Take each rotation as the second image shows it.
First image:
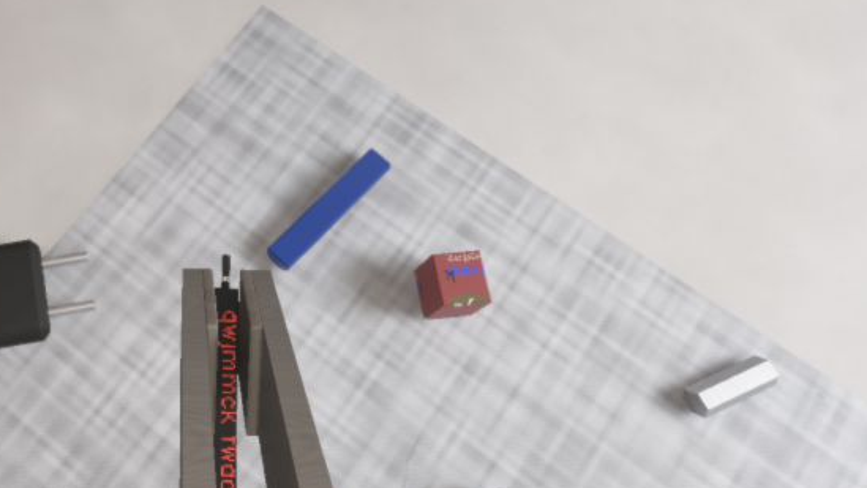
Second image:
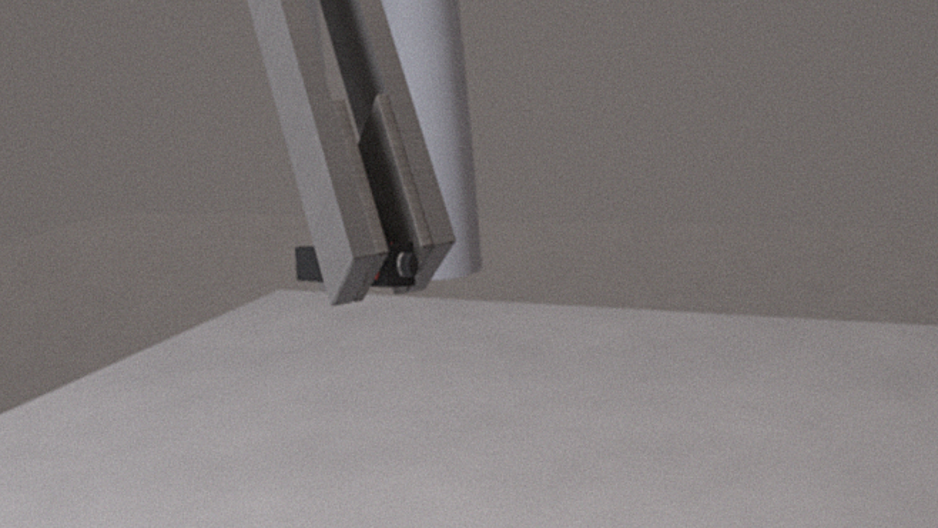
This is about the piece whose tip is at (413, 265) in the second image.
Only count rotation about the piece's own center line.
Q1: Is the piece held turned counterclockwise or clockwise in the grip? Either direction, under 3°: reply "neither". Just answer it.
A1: Clockwise

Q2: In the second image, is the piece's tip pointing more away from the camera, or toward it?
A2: Toward
